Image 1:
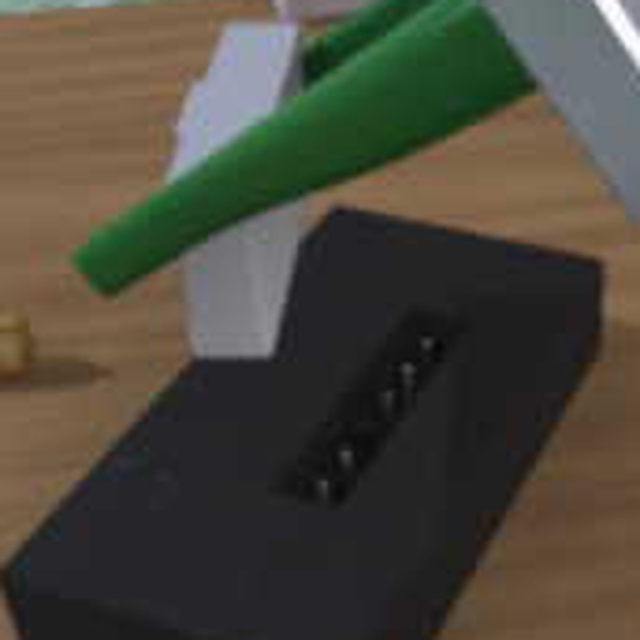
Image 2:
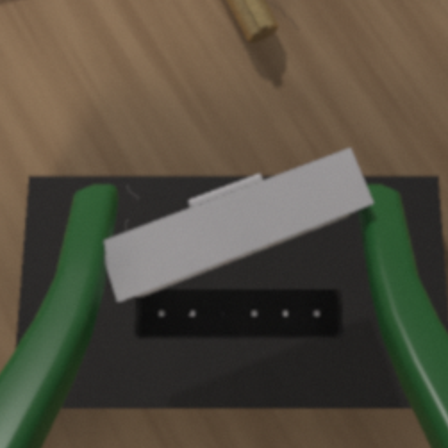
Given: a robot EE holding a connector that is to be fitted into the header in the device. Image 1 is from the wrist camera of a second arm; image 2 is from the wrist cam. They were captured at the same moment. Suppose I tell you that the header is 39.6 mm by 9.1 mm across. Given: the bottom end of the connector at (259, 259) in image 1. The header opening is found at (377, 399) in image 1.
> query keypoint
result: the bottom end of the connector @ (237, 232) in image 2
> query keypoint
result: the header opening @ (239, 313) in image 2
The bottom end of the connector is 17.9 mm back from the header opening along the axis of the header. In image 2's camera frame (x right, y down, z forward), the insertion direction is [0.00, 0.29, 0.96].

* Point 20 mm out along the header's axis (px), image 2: (238, 317)
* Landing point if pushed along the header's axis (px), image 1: (277, 376)
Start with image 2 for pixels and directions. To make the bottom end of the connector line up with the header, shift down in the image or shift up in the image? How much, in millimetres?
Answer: Down, 14.0 mm
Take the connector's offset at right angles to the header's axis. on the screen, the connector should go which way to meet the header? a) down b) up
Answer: a
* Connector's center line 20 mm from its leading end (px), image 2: (237, 223)
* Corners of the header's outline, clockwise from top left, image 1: (409, 306), (471, 320), (338, 510), (268, 491)
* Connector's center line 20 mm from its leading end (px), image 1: (237, 109)
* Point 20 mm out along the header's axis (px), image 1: (364, 267)
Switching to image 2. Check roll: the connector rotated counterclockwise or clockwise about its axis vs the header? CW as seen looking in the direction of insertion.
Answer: Counterclockwise
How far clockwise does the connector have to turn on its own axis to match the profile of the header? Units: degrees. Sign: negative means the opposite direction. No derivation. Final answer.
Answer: 20
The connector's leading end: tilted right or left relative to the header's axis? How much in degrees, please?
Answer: 0°
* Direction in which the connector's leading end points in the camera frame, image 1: [0.01, 0.76, 0.65]
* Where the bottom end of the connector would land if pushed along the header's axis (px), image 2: (238, 238)
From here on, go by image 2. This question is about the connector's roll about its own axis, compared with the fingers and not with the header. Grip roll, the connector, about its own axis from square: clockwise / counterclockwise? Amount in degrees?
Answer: Counterclockwise, 20°
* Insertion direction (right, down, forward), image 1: [0.01, 0.76, 0.65]
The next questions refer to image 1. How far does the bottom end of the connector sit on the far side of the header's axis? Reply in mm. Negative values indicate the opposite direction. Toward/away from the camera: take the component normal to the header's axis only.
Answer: 7.1
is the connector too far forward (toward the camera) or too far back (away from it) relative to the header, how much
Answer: too far back, 7.1 mm
